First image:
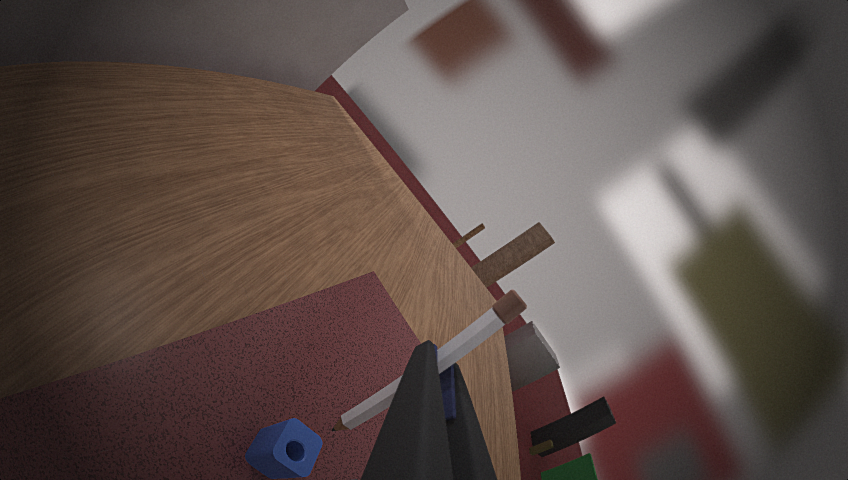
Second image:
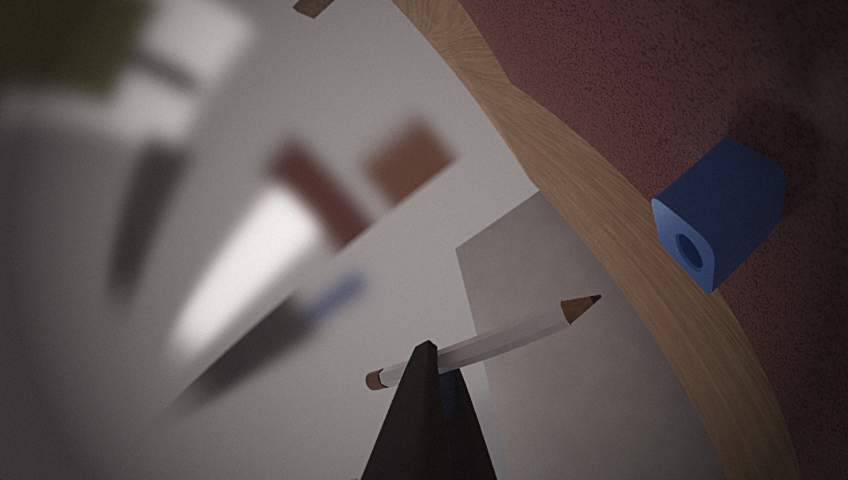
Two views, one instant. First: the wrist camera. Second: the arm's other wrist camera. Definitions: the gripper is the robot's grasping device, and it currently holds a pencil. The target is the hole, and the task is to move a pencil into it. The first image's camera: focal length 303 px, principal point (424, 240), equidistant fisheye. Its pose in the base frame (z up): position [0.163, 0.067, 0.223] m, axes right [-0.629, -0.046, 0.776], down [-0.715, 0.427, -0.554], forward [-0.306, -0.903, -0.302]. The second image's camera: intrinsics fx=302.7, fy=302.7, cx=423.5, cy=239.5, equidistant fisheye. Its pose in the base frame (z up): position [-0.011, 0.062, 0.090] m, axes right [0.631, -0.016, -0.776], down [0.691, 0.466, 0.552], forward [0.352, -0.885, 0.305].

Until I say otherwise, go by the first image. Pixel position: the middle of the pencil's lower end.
(332, 430)

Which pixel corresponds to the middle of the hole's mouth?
(296, 451)

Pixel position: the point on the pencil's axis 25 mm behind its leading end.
(360, 413)

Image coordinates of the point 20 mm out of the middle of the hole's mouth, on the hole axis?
(313, 447)

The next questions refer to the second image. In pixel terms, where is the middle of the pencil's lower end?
(601, 295)

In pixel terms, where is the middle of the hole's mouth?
(688, 252)

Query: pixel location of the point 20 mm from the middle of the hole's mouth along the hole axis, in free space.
(647, 285)

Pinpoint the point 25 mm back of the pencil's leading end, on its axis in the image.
(541, 323)

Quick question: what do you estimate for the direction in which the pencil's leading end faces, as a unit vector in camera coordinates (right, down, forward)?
[0.73, -0.47, -0.49]

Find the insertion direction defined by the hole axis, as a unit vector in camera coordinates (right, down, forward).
[0.78, -0.55, -0.30]

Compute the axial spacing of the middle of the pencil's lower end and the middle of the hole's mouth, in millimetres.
35.4

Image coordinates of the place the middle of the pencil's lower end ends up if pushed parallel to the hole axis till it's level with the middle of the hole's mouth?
(674, 241)

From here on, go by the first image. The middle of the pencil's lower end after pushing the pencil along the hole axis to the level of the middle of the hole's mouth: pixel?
(299, 439)

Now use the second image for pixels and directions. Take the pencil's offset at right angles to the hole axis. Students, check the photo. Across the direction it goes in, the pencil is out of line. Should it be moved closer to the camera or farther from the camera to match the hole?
Closer

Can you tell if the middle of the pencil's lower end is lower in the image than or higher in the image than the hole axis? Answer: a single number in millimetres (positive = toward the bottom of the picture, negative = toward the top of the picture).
-6.8

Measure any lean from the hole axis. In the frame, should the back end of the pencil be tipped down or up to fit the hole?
down

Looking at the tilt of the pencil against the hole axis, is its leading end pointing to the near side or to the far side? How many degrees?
9 degrees to the near side

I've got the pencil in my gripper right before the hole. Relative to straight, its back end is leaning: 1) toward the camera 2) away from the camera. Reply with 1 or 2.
2

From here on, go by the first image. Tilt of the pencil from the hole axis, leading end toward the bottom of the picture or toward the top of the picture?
down

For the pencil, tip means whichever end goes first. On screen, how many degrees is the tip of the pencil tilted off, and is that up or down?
10°, down
